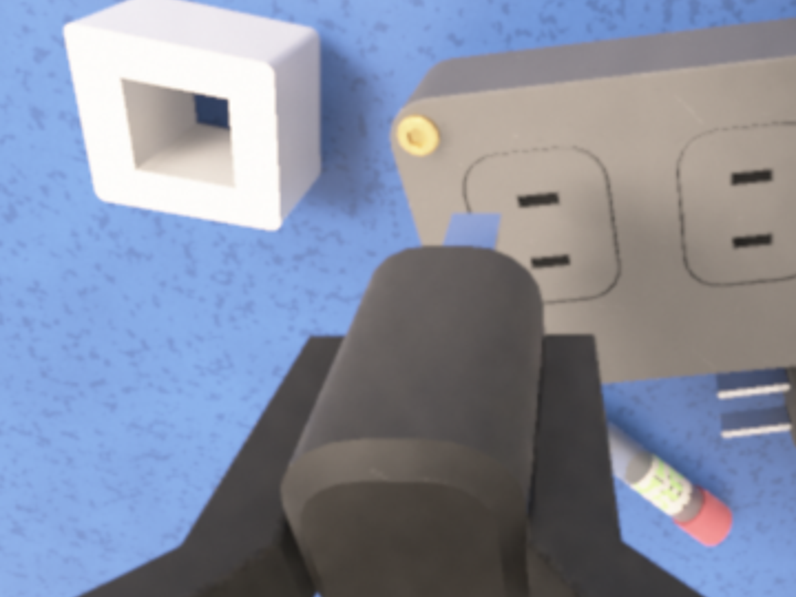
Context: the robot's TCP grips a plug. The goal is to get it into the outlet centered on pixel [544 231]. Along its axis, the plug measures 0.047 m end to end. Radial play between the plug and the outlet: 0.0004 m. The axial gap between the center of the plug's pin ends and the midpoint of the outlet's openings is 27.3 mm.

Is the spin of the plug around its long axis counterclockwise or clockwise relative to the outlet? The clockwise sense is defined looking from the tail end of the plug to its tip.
Clockwise
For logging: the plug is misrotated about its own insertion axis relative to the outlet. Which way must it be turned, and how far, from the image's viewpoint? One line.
counterclockwise 8 degrees
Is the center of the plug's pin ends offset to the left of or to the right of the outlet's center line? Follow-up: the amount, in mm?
Left, 8.6 mm
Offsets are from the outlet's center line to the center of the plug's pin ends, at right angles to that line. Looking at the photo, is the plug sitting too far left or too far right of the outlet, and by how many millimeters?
Too far left, 8.6 mm
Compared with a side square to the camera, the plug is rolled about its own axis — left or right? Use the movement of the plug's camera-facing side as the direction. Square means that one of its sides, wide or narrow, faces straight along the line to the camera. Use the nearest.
Left
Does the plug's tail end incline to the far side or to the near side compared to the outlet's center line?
Far side
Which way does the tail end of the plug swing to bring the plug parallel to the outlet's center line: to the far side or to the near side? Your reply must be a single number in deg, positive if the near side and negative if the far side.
2
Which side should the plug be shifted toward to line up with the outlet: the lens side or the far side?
the far side
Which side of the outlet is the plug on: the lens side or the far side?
the lens side
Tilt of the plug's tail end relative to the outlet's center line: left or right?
Right
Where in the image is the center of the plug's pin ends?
(481, 256)
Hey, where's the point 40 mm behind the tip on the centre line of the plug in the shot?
(427, 502)
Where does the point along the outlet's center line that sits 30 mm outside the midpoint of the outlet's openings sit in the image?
(528, 336)
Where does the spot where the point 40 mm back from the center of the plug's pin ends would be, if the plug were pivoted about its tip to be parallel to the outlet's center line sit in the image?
(414, 492)
